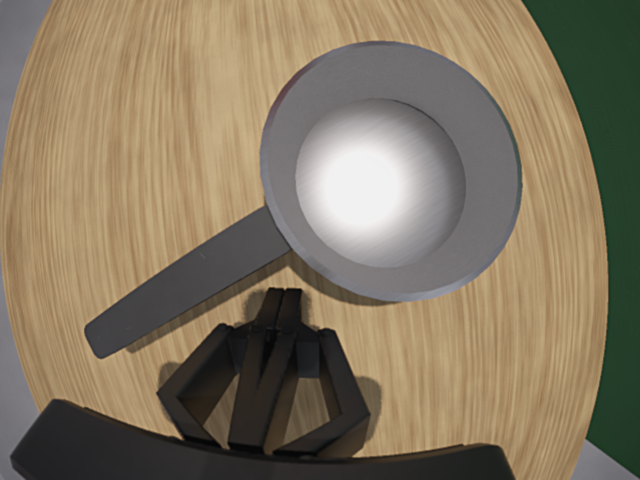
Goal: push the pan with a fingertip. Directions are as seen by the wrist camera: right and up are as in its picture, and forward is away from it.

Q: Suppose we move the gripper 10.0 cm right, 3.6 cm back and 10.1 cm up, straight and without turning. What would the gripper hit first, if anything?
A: The pan

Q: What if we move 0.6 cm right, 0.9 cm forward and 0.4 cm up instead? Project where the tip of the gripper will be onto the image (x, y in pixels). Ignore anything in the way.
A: (299, 296)

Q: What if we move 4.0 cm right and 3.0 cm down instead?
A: (360, 357)

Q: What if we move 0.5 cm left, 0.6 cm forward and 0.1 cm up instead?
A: (277, 301)
